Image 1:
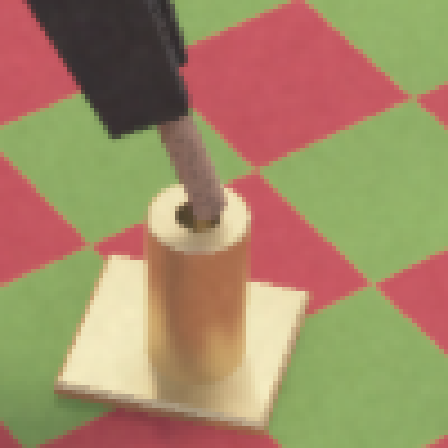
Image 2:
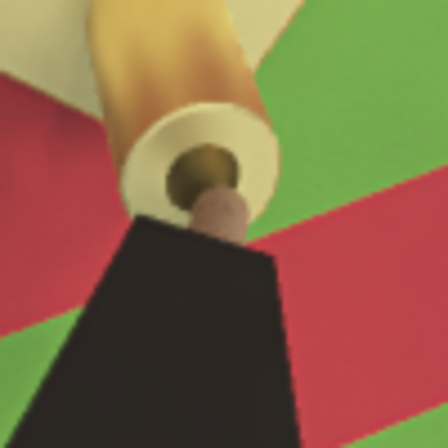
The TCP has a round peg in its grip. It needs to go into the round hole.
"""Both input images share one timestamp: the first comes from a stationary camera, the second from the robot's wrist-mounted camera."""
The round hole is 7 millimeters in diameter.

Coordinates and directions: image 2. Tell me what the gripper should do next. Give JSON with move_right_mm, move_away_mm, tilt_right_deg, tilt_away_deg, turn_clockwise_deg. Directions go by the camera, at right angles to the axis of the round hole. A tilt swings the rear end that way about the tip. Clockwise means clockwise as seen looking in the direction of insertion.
{"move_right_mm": -0.7, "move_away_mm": -2.3, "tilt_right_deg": 13, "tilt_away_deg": 16, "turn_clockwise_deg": 0}
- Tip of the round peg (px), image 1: (211, 209)
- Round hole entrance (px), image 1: (198, 215)
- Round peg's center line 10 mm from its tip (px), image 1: (188, 155)
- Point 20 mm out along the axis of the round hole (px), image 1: (200, 109)
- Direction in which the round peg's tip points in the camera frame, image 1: [0.34, 0.69, 0.64]
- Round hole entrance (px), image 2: (202, 178)
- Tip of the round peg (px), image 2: (221, 213)
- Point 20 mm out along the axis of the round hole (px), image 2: (247, 328)
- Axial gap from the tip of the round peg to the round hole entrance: 2.6 mm
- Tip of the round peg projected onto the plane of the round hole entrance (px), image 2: (215, 195)
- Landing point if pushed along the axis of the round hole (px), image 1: (211, 222)
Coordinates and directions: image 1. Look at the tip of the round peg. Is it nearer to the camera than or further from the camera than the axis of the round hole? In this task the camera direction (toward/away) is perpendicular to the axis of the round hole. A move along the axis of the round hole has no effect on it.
Nearer
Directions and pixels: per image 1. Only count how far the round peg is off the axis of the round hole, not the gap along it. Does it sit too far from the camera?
No.
